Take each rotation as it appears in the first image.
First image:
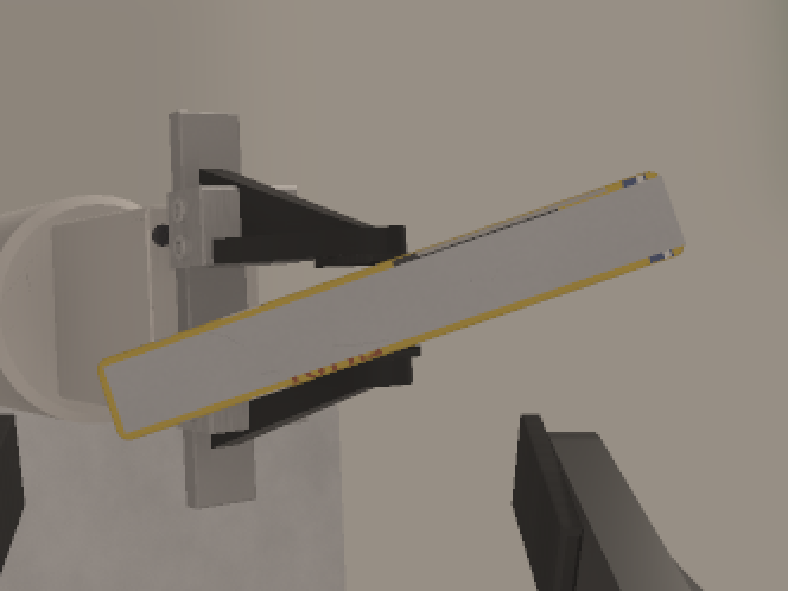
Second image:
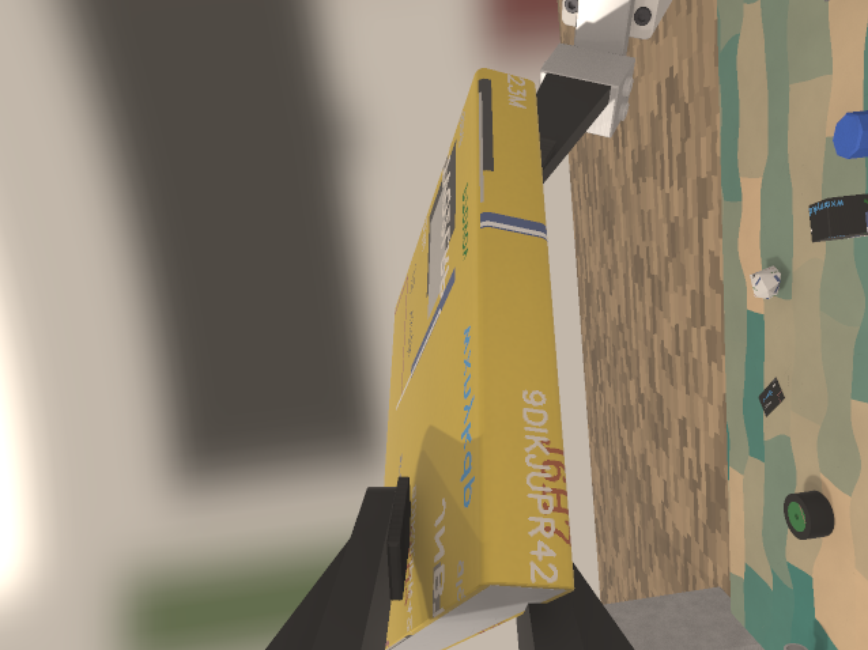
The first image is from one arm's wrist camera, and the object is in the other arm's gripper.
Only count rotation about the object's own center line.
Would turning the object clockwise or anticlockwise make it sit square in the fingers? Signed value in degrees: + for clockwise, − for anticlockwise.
16
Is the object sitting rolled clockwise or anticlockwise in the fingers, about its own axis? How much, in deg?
anticlockwise, 16°
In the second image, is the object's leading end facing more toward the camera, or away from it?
away
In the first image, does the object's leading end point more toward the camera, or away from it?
toward
